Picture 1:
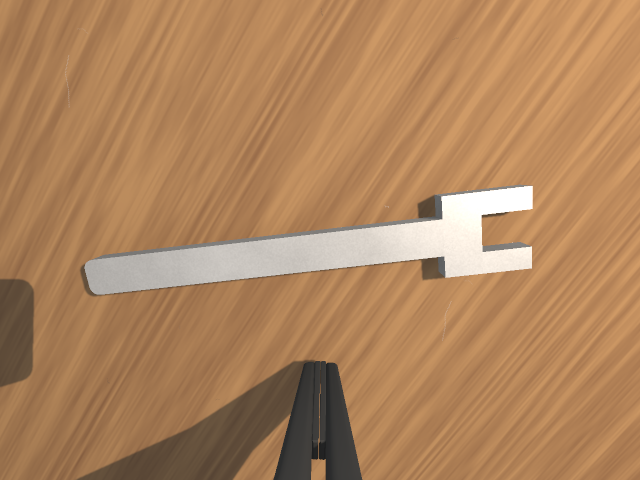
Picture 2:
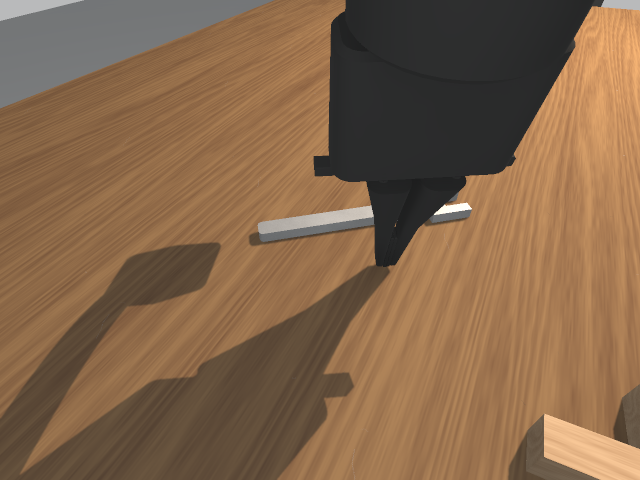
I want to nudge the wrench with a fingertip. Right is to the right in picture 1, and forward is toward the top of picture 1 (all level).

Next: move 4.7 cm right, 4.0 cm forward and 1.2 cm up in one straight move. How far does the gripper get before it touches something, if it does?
All the way

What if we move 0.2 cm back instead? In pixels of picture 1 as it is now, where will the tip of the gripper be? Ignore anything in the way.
(320, 372)

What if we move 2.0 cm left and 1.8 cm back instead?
(274, 407)
